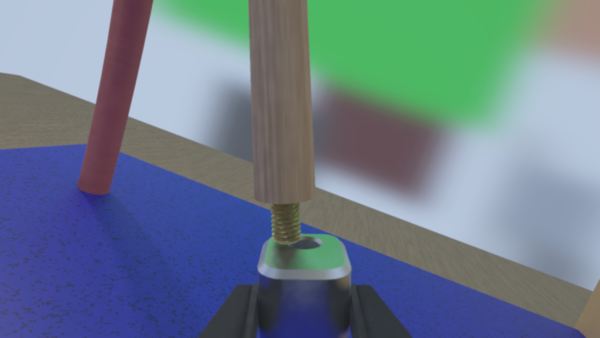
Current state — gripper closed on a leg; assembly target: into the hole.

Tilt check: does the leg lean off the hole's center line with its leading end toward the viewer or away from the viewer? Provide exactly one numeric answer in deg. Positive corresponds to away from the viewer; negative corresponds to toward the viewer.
0
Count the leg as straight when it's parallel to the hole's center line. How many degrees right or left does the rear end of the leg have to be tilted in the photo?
2° right.
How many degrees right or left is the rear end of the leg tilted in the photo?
2° left.
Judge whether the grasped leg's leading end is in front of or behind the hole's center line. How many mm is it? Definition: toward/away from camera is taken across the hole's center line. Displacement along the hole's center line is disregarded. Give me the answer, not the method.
In front, 0.6 mm
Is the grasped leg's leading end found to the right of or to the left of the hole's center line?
Left
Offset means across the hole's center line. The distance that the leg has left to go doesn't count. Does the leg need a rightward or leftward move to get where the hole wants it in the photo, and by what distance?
Rightward, 6.1 mm
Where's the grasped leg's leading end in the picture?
[286, 239]
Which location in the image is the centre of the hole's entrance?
[304, 242]
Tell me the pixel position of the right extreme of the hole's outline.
[319, 242]
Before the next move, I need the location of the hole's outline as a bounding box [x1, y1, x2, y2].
[289, 237, 319, 248]
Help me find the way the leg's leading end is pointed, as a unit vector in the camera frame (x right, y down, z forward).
[0.03, 0.98, 0.18]
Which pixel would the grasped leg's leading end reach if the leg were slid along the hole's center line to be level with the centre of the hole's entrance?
[286, 243]
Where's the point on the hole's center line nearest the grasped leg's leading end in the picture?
[304, 239]
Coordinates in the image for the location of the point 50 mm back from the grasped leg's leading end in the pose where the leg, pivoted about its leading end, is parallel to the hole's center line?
[286, 88]
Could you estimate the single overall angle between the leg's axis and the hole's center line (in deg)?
2°
